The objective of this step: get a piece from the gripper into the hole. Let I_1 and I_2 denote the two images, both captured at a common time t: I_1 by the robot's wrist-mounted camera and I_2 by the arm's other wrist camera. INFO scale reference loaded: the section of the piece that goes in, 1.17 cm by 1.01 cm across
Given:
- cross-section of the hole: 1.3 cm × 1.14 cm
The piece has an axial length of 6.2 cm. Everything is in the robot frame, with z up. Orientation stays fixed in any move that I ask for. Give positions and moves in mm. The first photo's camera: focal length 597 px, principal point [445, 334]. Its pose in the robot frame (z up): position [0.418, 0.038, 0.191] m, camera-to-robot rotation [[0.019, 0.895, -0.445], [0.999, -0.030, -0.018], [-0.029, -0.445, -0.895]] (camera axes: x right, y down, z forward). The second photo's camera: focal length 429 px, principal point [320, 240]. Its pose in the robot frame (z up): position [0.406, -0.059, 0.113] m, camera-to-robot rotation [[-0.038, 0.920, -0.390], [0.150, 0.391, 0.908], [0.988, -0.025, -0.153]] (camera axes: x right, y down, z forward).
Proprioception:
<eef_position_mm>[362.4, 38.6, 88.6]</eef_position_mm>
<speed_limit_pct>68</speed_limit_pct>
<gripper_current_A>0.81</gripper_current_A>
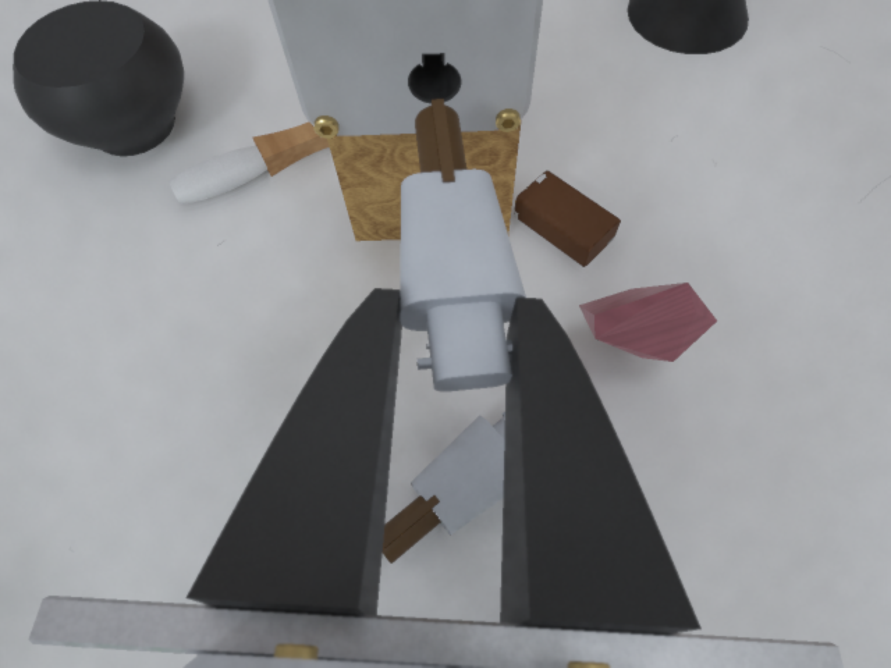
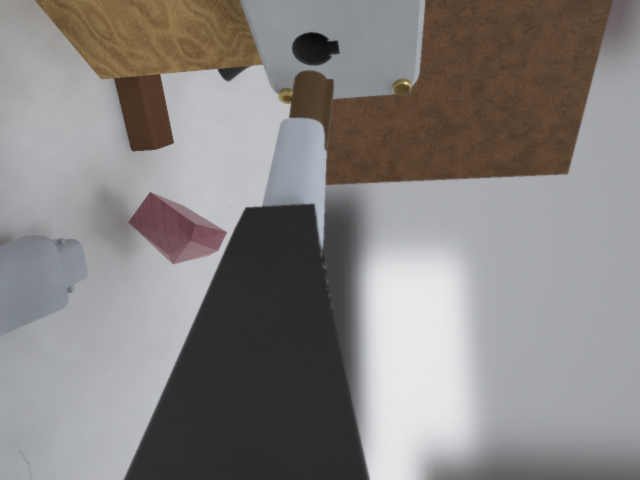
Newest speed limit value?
68%
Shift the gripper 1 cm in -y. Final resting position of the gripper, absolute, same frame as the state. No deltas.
[362.4, 28.6, 88.6]
